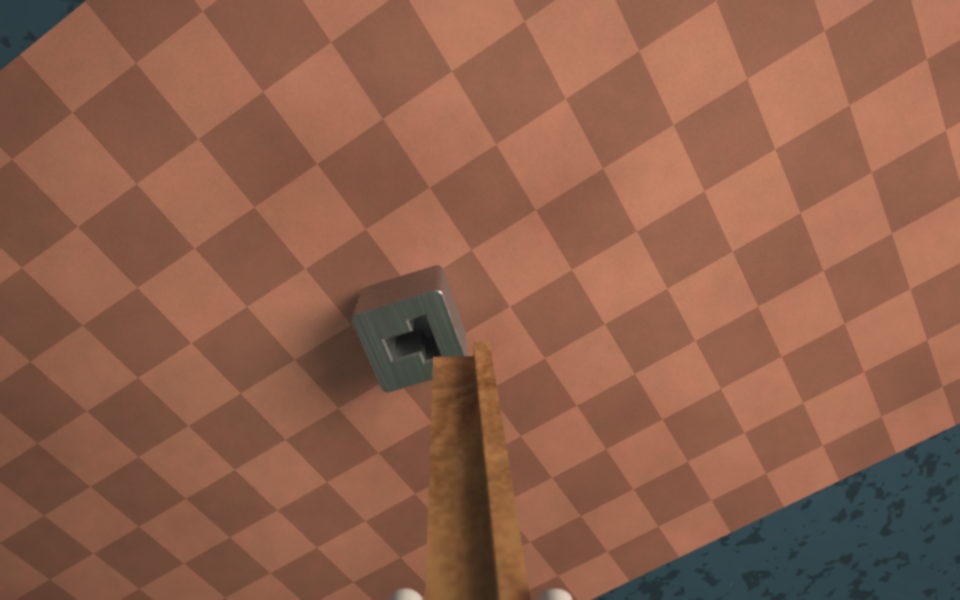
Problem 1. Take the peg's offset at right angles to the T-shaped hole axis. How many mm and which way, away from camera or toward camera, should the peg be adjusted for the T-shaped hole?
17.6 mm away from the camera.
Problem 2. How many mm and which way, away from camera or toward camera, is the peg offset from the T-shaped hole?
17.6 mm toward the camera.
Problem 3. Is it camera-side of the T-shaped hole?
Yes.
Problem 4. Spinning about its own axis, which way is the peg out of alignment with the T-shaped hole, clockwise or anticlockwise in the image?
It's out clockwise.
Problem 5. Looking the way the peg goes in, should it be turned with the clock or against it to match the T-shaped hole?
Against it
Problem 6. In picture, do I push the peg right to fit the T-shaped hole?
No
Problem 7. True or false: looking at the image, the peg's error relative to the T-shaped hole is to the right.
True
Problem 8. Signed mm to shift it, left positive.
14.0 mm
